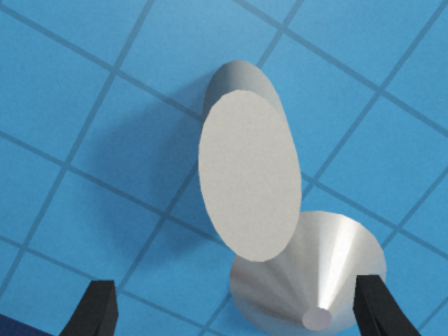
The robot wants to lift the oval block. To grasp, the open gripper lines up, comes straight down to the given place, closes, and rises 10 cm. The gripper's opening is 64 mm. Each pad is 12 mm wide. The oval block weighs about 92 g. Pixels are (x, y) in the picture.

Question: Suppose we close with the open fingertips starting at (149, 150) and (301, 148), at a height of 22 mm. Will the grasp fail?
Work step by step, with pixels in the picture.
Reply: Way in: clear.
The fingers overlap it by 22 mm from their tips.
Width at the pads: 40 mm
Once gripped, the pads press on it head-on.
Weight: about 92 g
Center of mass: (248, 160), 5 mm horizontally from the middle of where it's gripped
The pads can hold that.
Answer: No
